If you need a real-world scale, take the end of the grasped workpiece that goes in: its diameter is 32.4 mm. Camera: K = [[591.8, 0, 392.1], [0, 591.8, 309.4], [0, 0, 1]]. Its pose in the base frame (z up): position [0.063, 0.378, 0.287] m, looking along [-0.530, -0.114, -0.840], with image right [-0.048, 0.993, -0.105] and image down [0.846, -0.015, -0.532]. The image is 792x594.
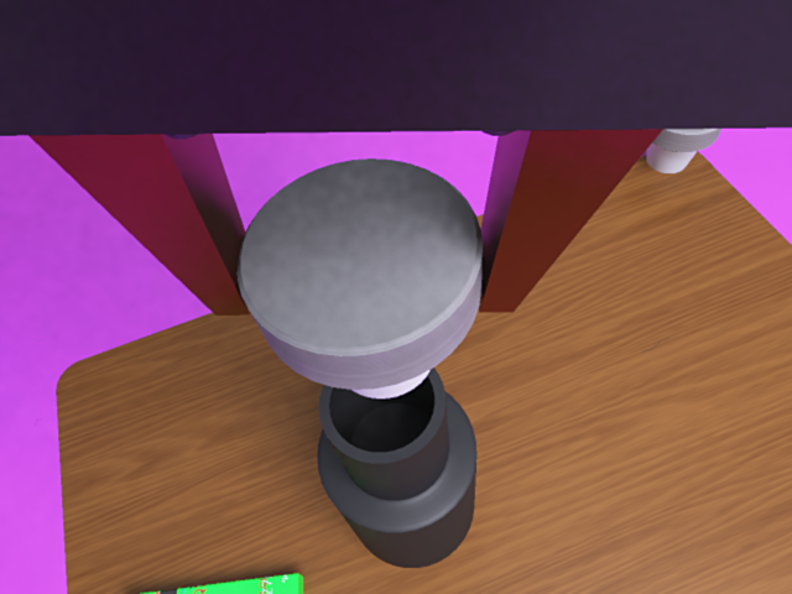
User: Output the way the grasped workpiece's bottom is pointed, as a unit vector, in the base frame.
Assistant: [0.00, 0.00, -1.00]
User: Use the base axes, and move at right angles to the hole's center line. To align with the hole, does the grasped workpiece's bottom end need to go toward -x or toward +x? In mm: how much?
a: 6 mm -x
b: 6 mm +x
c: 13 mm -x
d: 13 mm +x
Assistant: a
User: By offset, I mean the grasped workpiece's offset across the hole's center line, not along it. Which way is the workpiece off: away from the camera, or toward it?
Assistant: toward
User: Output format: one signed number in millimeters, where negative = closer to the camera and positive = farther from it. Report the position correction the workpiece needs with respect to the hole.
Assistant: 7
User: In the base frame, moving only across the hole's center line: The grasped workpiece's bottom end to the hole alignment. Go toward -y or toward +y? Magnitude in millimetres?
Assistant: -y, 6 mm
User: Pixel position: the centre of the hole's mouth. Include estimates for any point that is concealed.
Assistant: (381, 400)
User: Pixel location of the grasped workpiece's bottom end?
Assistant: (383, 350)
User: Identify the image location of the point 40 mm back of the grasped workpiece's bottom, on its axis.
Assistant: (358, 247)
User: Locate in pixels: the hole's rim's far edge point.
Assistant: (369, 355)
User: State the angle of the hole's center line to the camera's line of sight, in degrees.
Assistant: 25°
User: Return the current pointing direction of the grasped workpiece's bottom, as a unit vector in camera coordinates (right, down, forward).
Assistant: [0.10, 0.53, 0.84]
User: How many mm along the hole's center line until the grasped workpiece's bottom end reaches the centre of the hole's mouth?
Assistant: 44 mm
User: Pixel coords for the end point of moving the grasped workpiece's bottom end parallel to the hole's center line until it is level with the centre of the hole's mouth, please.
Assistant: (400, 418)
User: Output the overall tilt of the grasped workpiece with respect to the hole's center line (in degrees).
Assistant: 0°
